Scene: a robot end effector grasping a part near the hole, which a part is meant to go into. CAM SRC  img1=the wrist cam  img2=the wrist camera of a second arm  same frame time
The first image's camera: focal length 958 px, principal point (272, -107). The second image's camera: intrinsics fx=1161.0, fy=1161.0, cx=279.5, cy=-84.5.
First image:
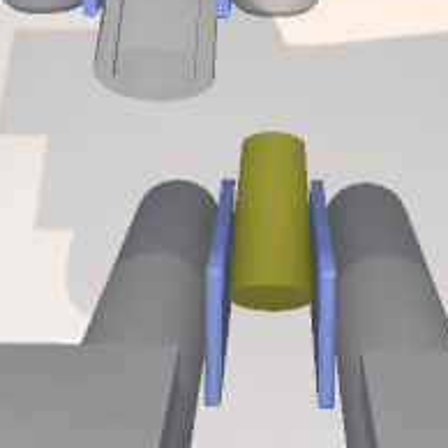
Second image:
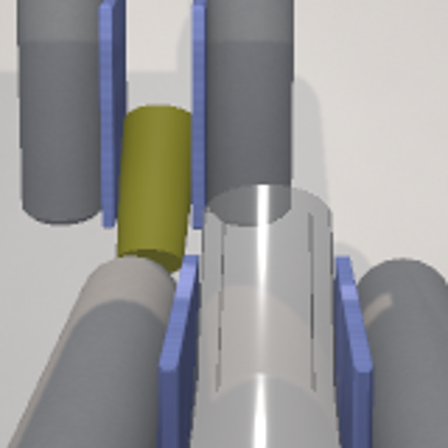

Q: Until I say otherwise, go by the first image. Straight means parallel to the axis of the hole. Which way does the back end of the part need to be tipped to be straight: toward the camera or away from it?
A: The back end needs to be tipped away from the camera.

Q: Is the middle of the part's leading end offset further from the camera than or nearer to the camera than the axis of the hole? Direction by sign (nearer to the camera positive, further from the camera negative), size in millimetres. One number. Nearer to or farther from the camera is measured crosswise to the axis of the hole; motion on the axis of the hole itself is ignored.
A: -19

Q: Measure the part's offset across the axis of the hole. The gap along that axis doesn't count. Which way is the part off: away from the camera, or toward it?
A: away

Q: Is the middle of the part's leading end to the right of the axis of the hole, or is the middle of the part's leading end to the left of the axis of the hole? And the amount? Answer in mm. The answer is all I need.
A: right, 19 mm

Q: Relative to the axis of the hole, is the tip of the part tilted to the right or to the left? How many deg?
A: 0°
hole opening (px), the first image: (153, 75)
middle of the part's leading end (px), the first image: (273, 145)
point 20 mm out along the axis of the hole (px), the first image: (141, 208)
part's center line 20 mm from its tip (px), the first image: (271, 269)
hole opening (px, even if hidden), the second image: (267, 216)
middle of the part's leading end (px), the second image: (149, 263)
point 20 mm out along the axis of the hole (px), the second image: (268, 96)
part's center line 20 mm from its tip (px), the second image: (159, 146)
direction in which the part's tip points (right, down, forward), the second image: [-0.01, 0.77, -0.63]
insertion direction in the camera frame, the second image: [0.00, 0.74, -0.67]
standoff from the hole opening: 3 mm
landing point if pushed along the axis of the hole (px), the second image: (148, 278)
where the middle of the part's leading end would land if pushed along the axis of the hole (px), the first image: (273, 131)
